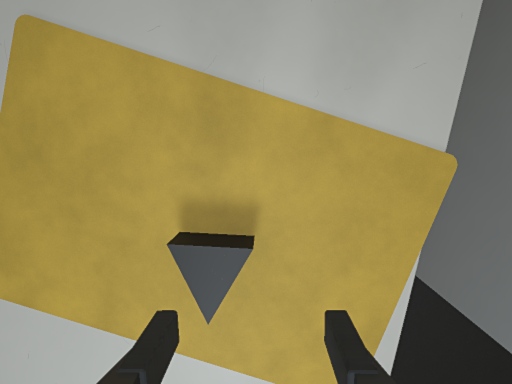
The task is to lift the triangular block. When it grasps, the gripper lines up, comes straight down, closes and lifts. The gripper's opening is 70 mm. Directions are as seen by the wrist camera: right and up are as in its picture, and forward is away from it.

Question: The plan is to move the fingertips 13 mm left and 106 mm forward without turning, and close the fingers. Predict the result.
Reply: A finger hits the triangular block on the way in.

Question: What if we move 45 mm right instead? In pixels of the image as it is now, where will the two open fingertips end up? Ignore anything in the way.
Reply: (271, 326) and (418, 326)

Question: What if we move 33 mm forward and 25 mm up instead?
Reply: (194, 257) and (310, 256)

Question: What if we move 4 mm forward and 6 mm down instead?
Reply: (181, 334) and (322, 334)

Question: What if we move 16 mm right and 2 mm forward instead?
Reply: (212, 324) and (356, 324)
